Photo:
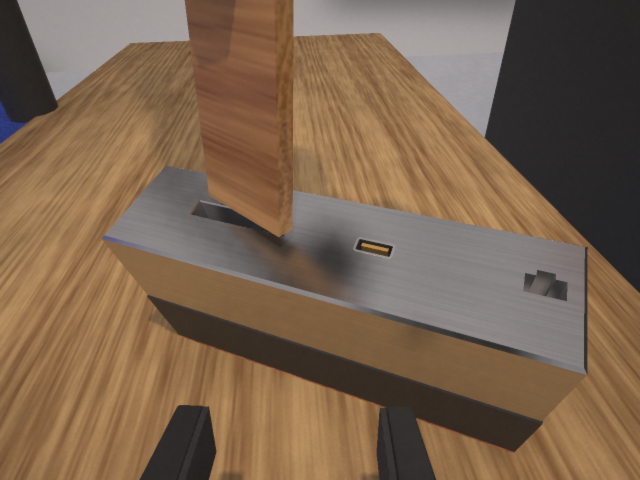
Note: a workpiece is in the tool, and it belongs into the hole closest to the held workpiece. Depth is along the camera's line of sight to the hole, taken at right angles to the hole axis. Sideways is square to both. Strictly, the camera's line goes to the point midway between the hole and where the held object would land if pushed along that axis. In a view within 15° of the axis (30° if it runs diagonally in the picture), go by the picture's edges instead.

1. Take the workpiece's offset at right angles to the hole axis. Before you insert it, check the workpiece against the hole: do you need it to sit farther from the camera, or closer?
Farther
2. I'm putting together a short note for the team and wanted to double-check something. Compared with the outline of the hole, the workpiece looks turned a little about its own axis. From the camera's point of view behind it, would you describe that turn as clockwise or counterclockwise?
Clockwise
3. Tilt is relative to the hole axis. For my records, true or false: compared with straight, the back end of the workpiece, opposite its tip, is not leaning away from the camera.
False
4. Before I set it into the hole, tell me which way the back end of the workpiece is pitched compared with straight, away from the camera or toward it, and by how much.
Away from the camera by 12°
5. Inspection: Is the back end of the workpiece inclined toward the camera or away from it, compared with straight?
The back end is inclined 12° away from the camera.
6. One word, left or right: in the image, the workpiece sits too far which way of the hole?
right
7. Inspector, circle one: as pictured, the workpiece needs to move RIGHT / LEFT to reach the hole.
Left
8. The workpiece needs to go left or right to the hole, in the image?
Left
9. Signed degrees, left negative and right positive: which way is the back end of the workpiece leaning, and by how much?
+14°
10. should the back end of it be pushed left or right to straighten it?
left
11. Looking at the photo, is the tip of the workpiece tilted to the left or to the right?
To the left.
